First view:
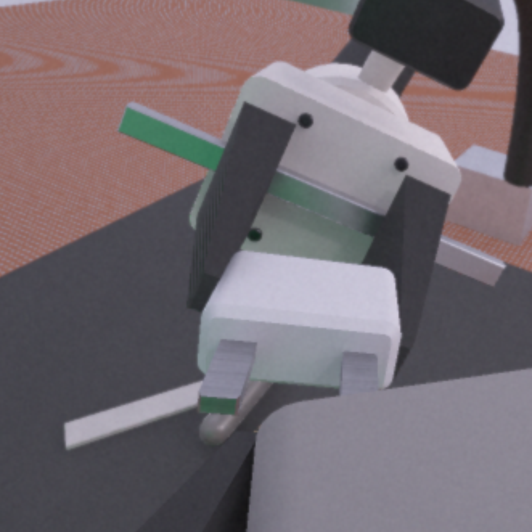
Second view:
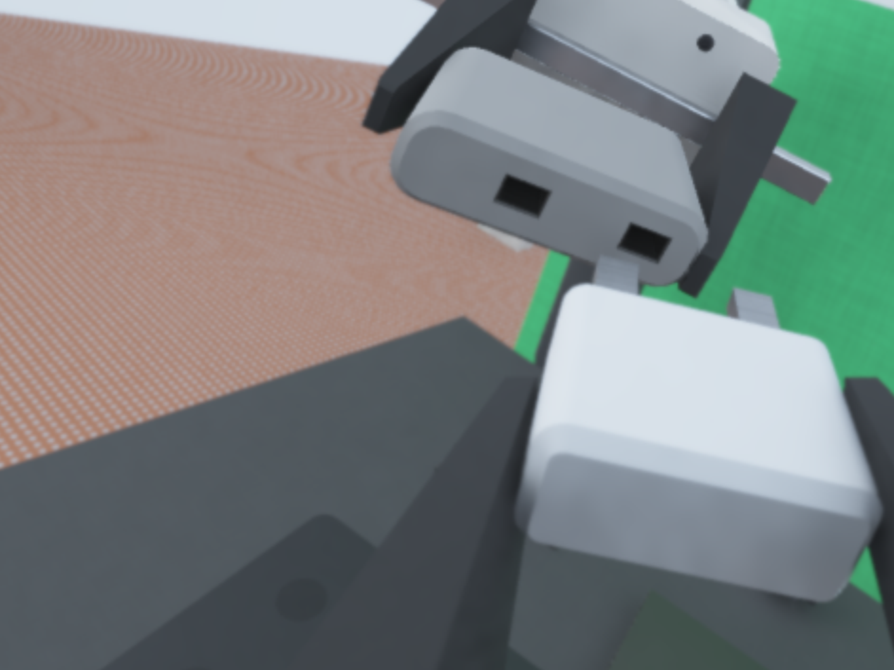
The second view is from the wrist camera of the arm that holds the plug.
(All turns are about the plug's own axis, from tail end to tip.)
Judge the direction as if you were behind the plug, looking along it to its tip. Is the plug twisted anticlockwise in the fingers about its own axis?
no
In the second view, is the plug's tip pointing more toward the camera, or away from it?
away
